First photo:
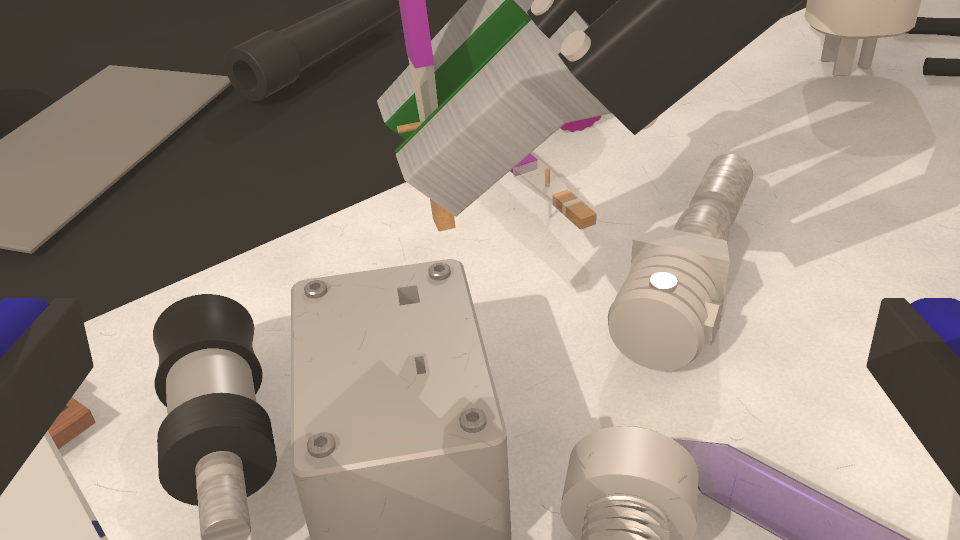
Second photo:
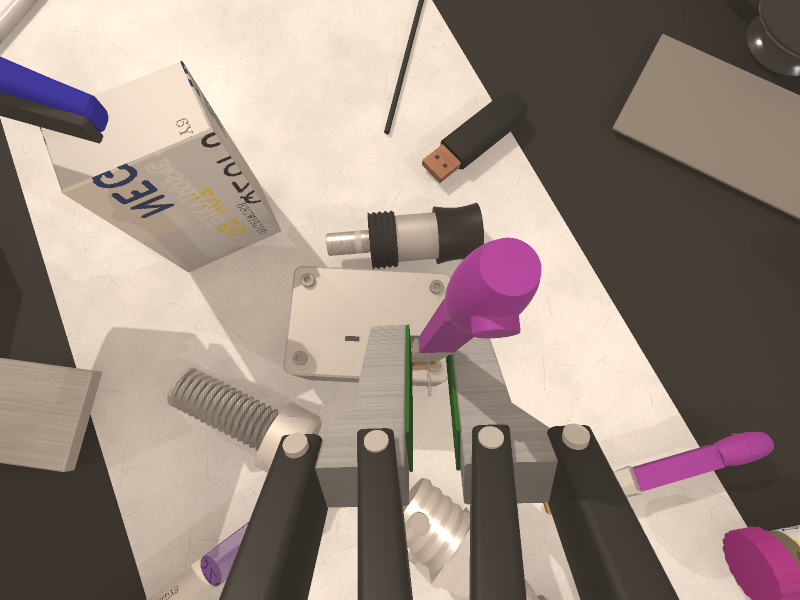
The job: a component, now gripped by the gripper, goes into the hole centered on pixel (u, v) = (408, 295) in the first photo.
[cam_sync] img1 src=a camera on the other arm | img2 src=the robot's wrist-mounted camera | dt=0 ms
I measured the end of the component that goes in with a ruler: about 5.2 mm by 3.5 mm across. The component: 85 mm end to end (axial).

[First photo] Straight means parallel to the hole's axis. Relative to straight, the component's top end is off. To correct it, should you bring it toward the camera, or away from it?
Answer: toward
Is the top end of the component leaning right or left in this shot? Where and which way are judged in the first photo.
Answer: Left.
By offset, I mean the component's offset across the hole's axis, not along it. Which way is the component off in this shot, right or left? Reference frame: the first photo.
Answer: It's off to the right.
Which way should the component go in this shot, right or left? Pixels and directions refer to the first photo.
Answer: It should go left.
